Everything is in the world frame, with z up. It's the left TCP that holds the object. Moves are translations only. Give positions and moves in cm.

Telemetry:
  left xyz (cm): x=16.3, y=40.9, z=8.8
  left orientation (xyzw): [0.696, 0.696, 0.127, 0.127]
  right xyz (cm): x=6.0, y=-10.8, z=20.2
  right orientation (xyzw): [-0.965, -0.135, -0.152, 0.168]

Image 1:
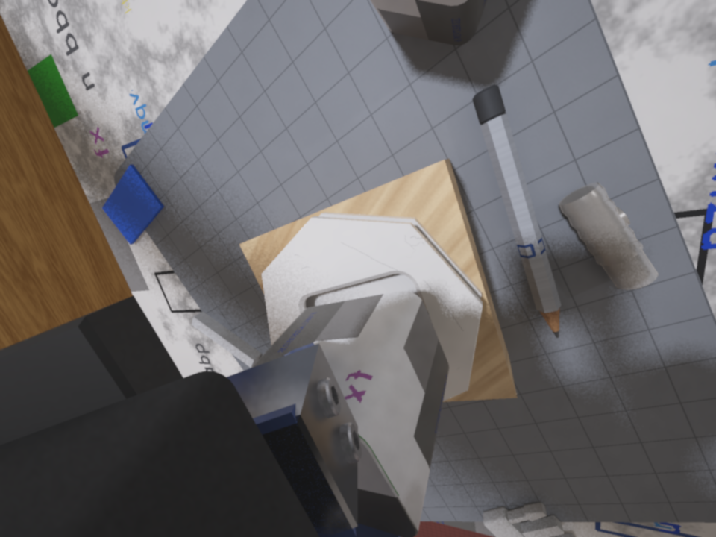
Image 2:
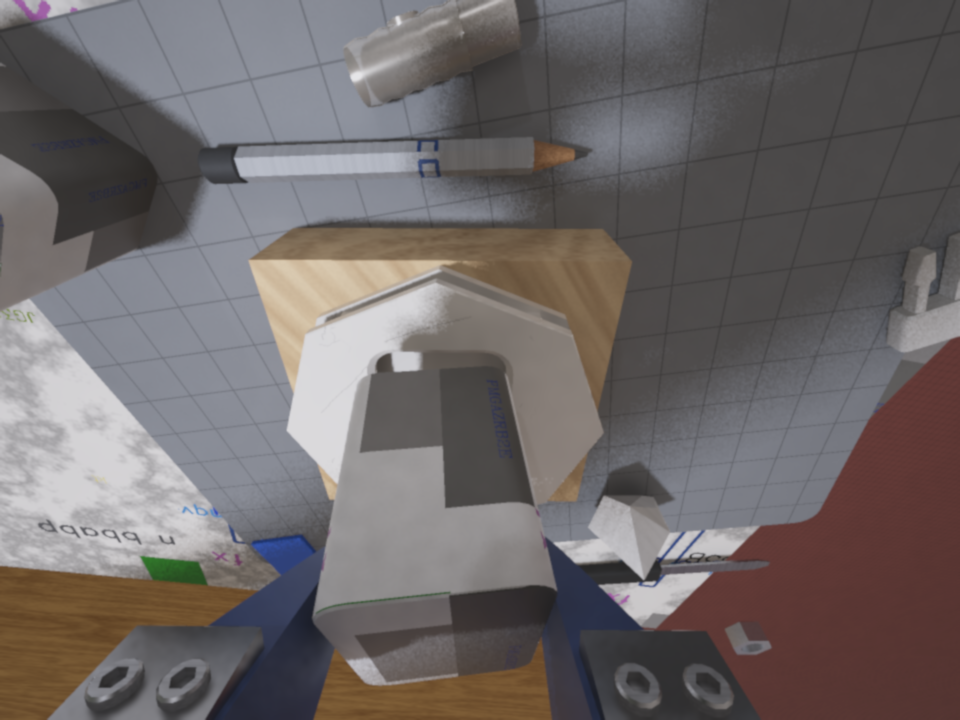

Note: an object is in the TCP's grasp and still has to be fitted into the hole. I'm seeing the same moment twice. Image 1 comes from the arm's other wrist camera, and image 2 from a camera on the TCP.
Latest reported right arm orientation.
[-0.965, -0.135, -0.152, 0.168]
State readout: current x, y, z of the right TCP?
x=6.0, y=-10.8, z=20.2
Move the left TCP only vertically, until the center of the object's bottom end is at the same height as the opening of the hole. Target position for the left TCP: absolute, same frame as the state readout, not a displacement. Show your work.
Now at x=16.3, y=40.9, z=8.8
Move by x=0.0, y=0.0, z=-1.3
x: 16.3 + 0.0 = 16.3
y: 40.9 + 0.0 = 40.9
z: 8.8 - 1.3 = 7.5
=> x=16.3, y=40.9, z=7.5
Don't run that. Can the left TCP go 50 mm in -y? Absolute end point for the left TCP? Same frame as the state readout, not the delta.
x=16.3, y=35.9, z=8.8
